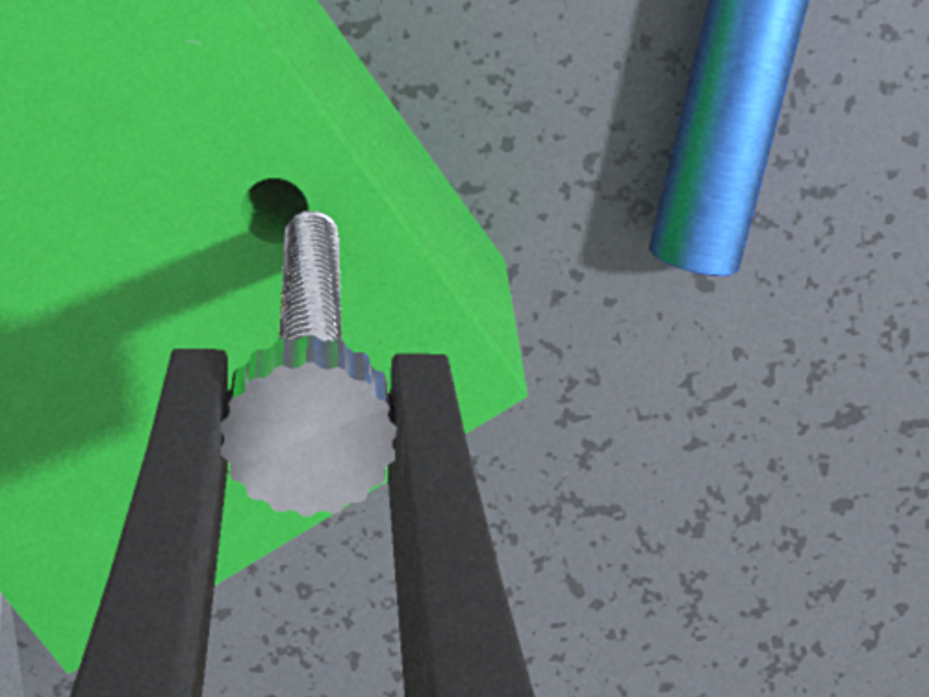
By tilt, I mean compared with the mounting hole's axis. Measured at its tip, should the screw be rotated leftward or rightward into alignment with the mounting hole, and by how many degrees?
Rightward, 6°

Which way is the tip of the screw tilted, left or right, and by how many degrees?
Left, 6 degrees

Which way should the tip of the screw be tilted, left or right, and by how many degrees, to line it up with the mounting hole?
Right, 6 degrees

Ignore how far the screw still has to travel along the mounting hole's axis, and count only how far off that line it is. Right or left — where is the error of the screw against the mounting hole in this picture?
Right

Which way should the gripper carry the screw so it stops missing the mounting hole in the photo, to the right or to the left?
It should carry it to the left.

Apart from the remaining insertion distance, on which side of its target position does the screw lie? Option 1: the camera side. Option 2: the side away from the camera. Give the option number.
2

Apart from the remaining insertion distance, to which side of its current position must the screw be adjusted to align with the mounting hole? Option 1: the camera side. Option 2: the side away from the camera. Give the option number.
1

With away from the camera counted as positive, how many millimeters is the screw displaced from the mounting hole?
1 mm

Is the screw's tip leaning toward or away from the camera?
It's leaning toward the camera.

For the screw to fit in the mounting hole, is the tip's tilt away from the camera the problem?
No

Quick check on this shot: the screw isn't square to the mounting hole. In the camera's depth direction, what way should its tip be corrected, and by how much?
Away from the camera, 5°
